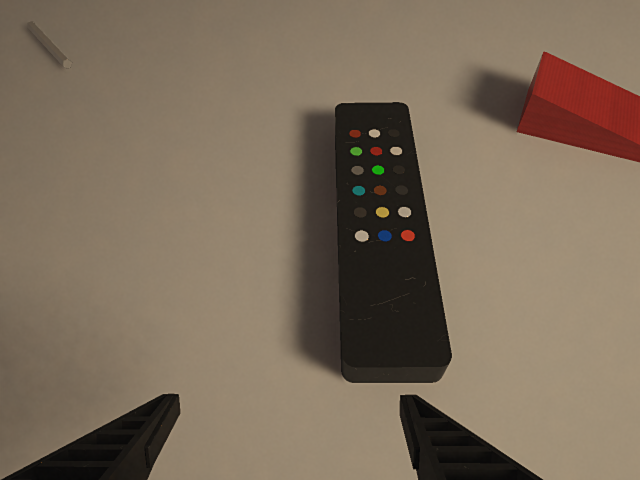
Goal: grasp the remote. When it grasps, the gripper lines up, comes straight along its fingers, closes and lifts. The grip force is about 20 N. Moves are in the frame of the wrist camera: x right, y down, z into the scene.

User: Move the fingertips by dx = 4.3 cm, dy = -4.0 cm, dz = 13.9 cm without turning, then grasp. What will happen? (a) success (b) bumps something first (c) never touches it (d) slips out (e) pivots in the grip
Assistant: a

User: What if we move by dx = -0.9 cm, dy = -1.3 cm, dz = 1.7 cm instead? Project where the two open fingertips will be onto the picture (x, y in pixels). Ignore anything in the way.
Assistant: [165, 337] and [356, 337]

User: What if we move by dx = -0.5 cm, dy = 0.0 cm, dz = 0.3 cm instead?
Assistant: [166, 399] and [379, 399]
